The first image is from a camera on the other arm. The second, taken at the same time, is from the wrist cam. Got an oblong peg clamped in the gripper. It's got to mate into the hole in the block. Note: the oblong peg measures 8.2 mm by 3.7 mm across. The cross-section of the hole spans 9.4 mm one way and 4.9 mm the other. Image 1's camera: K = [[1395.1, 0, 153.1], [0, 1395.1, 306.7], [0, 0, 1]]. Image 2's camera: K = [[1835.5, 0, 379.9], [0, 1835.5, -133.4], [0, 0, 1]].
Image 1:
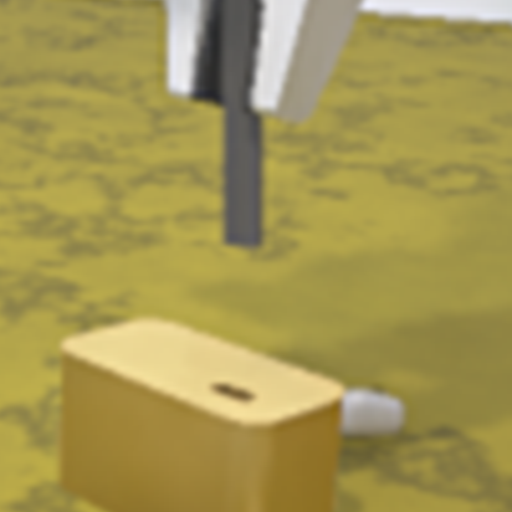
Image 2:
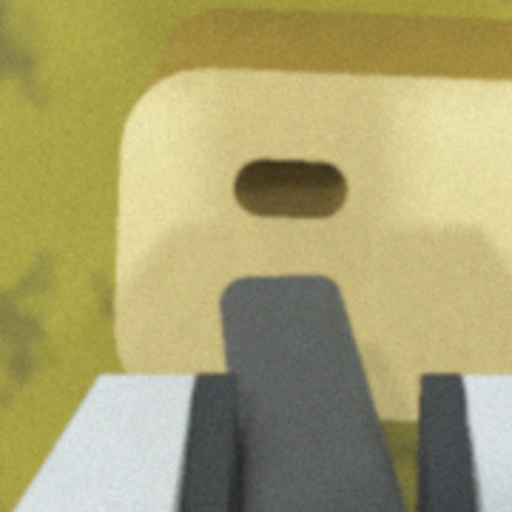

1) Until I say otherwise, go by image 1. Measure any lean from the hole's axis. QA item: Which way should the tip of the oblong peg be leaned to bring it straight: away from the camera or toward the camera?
The tip should be leaned 4° away from the camera.
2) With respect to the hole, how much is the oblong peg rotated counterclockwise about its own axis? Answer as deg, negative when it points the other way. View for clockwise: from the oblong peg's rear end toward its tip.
+2
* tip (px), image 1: (243, 245)
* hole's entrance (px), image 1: (232, 392)
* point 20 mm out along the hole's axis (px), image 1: (239, 285)
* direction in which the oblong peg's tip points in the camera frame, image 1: [0.02, 0.97, 0.23]
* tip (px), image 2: (281, 302)
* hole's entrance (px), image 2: (290, 188)
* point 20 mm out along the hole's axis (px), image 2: (284, 264)
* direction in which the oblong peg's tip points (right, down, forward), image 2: [-0.12, -0.11, 0.99]
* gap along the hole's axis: 27.4 mm
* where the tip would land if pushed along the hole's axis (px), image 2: (290, 191)
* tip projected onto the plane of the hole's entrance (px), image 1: (233, 392)
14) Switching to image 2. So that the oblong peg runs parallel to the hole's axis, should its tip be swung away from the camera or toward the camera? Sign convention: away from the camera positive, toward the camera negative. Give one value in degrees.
+1
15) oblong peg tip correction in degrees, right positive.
6
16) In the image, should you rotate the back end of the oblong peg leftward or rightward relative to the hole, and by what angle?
Leftward, 6°
